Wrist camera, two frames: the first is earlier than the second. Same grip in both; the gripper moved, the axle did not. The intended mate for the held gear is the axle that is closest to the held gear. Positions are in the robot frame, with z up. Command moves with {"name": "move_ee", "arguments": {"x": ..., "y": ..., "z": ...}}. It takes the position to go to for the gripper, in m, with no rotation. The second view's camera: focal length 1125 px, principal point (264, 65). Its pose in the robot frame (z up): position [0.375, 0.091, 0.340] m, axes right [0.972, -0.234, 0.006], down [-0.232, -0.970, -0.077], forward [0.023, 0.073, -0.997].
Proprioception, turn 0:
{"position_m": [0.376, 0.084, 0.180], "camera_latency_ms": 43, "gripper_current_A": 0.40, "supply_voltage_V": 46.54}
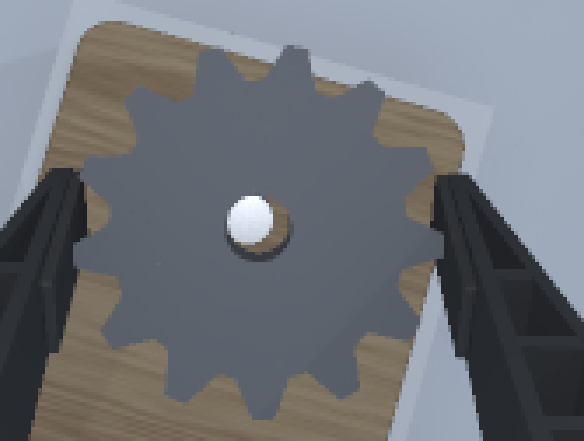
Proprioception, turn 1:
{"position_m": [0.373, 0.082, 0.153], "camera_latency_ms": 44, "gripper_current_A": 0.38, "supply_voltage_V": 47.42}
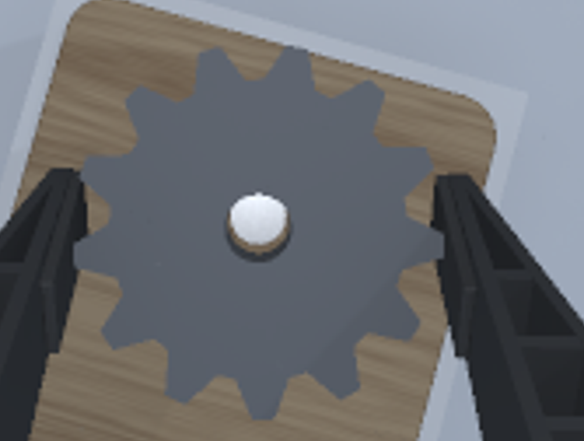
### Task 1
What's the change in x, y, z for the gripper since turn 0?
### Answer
[-0.003, -0.002, -0.027]

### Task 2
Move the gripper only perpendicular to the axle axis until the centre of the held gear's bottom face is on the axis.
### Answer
{"name": "move_ee", "arguments": {"x": 0.373, "y": 0.082, "z": 0.153}}

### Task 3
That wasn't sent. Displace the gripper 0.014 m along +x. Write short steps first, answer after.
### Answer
Now at [0.373, 0.082, 0.153]
Move by [0.014, 0.000, 0.000]
x: 0.373 + 0.014 = 0.387
y: 0.082 + 0.000 = 0.082
z: 0.153 + 0.000 = 0.153
Answer: {"name": "move_ee", "arguments": {"x": 0.387, "y": 0.082, "z": 0.153}}
